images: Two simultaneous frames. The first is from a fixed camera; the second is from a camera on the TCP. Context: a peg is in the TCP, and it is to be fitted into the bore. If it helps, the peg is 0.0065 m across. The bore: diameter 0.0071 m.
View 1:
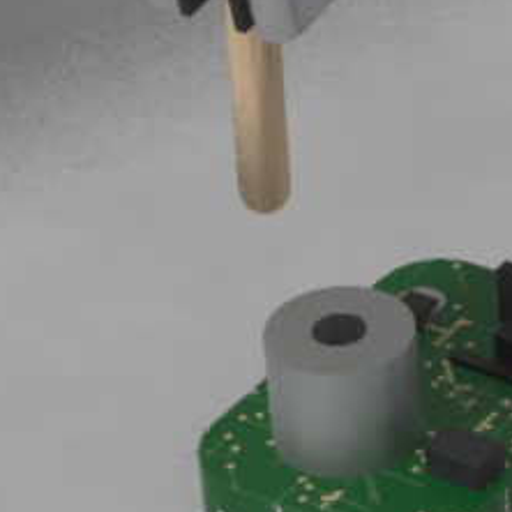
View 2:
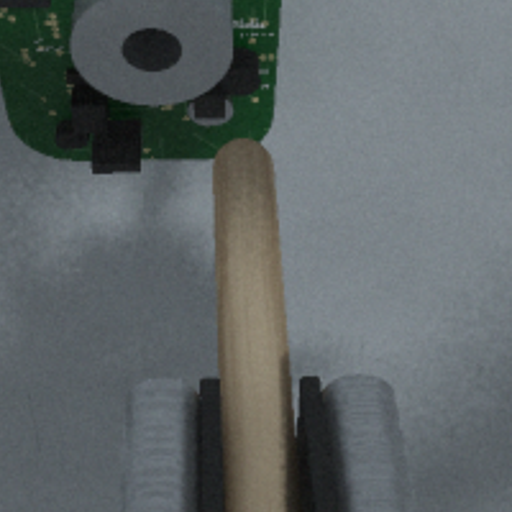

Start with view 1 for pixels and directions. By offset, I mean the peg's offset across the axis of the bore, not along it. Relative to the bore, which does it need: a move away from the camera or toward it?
toward
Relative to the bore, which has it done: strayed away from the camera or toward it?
away
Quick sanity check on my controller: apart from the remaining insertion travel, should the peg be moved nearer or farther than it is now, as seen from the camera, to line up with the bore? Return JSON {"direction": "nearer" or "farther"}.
{"direction": "nearer"}
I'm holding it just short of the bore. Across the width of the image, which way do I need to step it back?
To the right.
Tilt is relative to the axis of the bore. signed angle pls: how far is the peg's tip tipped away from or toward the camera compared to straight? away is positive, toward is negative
-2°
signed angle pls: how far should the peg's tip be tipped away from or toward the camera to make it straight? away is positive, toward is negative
+2°
